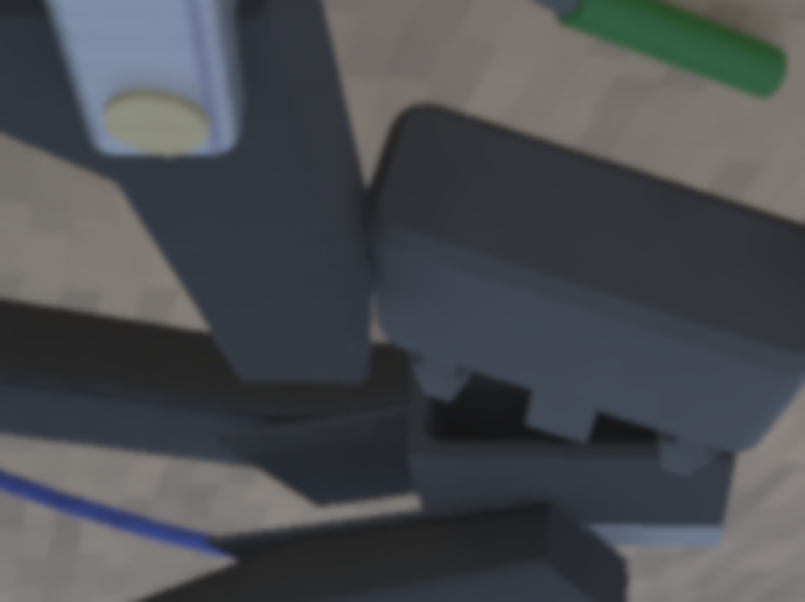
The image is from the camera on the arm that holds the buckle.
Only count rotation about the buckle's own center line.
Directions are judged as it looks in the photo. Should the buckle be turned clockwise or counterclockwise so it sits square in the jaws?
Counterclockwise

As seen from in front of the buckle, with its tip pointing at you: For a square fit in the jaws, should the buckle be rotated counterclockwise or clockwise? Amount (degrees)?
16° clockwise
